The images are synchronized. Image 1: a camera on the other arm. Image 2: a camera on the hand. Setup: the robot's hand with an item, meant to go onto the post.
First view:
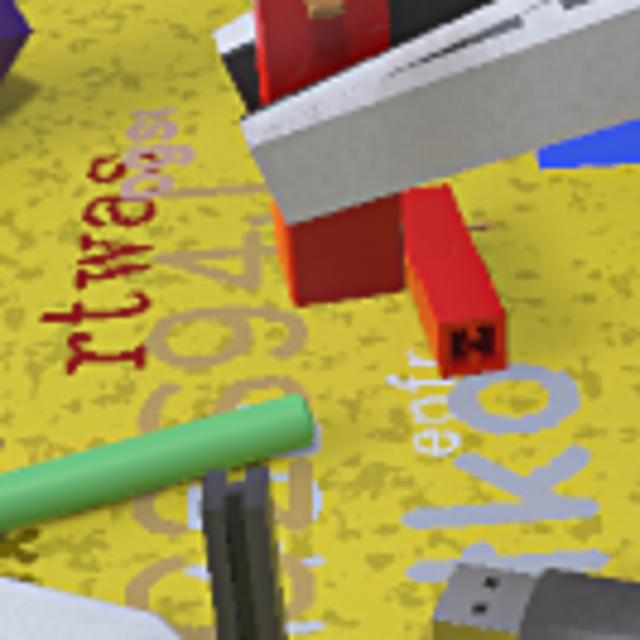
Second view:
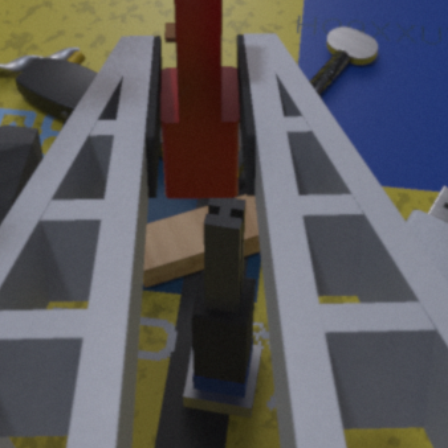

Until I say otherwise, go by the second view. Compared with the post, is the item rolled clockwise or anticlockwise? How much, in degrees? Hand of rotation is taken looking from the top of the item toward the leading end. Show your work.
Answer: Across its leading end, its midline runs from [165, 172] to [236, 170]
Matched to the post, that would run from [166, 166] to [236, 176]
So it's rolled about 12° anticlockwise
=> 12° anticlockwise
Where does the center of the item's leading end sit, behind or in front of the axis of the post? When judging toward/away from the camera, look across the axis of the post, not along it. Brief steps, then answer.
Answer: The second view: leading end at [201, 171], post at [224, 211]
The first view: leading end at [341, 272], post at [235, 488]
Let g be the gap along the axis, d the offset away from the second view's camera, and s the offset to the right in the second view
s ≈ -3.9 mm
In the second view it looks 5.9 mm out along the axis: 0.6 g + 0.8 d + 0.01 s = 5.9
In the first view it looks 18.7 mm out along the axis: 0.8 g - 0.03 d + 0.6 s = 18.7
Solving: g = 25.9 mm, d = -12.0 mm
=> in front
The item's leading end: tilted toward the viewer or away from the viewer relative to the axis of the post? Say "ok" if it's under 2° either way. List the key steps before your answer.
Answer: Leading end at [201, 171]
30 mm back along its center line: [198, 23]
If it were straight, that would be at [198, 23]
The difference has a component of 0.0 px toward the viewer
At about 5.15 px/mm, that's 0.0 / 5.15 = 0.0 mm
Its top leans asin(0.0 / 30) = 0° that way
=> ok
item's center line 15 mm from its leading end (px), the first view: [329, 129]
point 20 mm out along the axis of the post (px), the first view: [215, 320]
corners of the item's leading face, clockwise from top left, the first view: [275, 251], [386, 235], [408, 294], [293, 311]
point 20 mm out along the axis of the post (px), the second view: [225, 137]
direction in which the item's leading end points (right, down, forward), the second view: [0.00, 0.72, 0.69]
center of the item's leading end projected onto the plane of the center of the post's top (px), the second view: [202, 268]
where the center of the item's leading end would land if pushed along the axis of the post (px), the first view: [358, 493]
